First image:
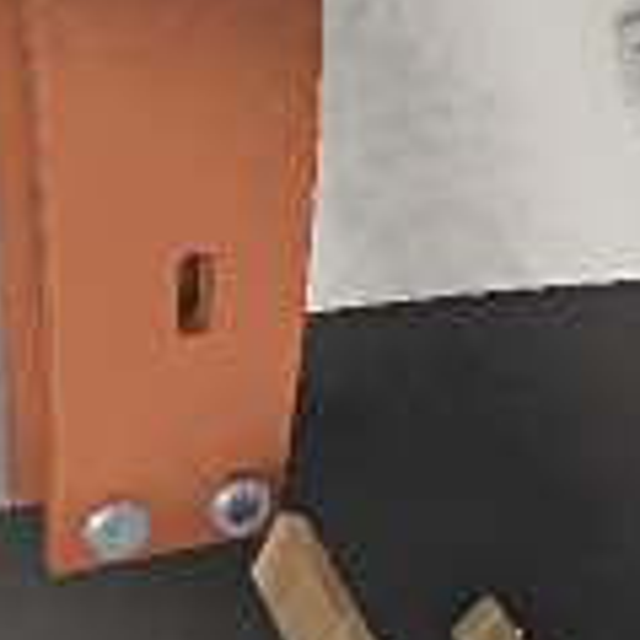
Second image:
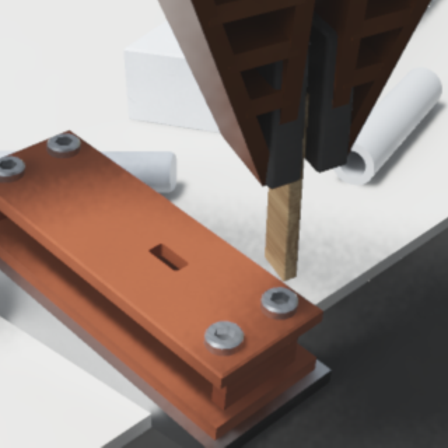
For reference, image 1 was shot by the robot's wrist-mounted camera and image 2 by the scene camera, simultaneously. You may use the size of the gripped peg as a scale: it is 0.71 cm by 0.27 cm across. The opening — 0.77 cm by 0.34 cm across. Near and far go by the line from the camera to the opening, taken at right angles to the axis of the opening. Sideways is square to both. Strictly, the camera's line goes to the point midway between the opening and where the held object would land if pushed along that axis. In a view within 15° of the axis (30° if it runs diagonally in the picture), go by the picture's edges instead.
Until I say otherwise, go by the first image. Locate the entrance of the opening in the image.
[195, 295]
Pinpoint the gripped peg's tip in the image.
[277, 545]
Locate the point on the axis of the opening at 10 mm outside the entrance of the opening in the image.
[254, 358]
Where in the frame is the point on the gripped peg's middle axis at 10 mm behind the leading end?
[320, 624]
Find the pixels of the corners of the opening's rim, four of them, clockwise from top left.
[178, 255], [215, 251], [211, 333], [176, 338]
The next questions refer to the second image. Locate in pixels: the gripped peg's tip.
[280, 266]
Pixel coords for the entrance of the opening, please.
[168, 257]
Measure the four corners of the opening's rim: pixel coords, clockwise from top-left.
[147, 250], [161, 242], [190, 264], [175, 272]
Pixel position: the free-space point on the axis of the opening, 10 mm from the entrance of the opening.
[172, 211]
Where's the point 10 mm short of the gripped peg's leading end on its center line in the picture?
[283, 221]
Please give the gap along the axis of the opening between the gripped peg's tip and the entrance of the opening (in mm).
8.2
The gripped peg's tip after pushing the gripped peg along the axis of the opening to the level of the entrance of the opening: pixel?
[275, 304]
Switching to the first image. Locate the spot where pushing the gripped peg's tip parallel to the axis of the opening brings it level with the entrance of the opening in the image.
[237, 489]
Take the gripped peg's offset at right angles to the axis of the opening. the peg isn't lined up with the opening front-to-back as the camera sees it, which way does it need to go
forward, toward the camera
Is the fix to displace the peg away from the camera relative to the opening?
No
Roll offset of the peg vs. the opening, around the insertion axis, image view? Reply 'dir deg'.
cw 16
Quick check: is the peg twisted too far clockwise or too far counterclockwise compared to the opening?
clockwise
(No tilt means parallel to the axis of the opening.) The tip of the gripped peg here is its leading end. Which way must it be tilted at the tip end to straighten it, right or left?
left
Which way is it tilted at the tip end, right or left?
right
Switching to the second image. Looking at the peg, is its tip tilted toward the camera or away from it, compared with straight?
away
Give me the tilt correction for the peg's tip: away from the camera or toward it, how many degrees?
Toward the camera, 4°
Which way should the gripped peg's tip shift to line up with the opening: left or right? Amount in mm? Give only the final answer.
19.4 mm left
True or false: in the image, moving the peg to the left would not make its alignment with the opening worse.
True
